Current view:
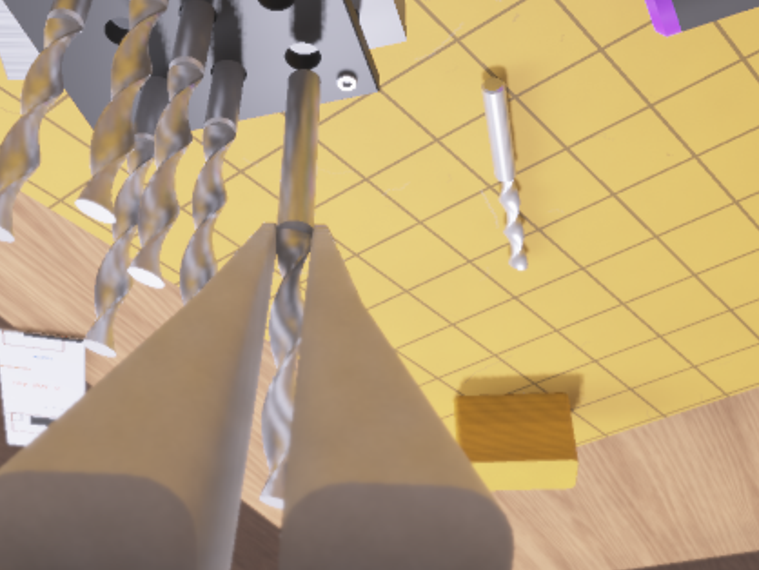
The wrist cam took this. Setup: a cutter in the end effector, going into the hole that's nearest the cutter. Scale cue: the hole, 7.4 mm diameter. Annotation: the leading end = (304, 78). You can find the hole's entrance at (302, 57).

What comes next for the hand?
Swing the cutter's tail end 3 degrees nearer to the camera, pivoting on its leading end. Move the cutter 0.7 mm to the left and 0.8 mm further from the camera. Then guide it straight in.
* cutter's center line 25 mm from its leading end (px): (298, 178)
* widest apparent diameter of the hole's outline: 37 px
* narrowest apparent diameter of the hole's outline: 28 px
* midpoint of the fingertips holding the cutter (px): (295, 236)
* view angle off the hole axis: 41 degrees
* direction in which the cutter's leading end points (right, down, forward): [0.02, -0.75, 0.66]
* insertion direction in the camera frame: [0.02, -0.72, 0.69]
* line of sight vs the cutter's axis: 45 degrees
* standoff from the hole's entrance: 7.2 mm
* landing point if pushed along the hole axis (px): (306, 54)
